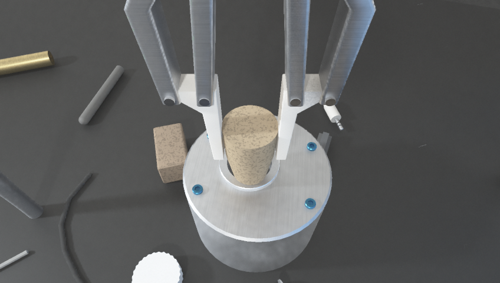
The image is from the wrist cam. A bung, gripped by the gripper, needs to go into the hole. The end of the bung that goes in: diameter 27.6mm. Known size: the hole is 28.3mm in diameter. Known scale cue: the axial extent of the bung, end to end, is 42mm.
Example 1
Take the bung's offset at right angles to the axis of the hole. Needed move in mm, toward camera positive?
-6.5 mm
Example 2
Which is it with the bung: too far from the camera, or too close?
Too close to the camera, 6.5 mm.
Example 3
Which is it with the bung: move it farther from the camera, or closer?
Move it farther from the camera, 6.5 mm.
